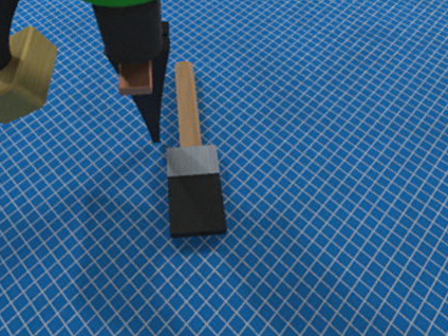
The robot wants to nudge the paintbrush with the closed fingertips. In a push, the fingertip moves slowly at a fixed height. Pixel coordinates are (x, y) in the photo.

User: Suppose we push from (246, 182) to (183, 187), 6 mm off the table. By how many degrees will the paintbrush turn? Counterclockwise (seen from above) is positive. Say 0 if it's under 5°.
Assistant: -19
